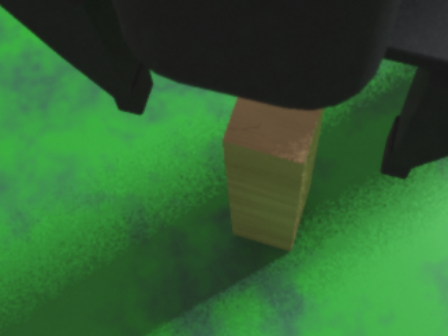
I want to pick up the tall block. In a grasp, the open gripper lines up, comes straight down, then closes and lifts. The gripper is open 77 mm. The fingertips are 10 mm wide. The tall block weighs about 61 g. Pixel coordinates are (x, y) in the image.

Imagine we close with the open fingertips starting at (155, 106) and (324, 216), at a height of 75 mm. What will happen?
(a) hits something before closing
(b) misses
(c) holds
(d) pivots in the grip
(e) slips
c
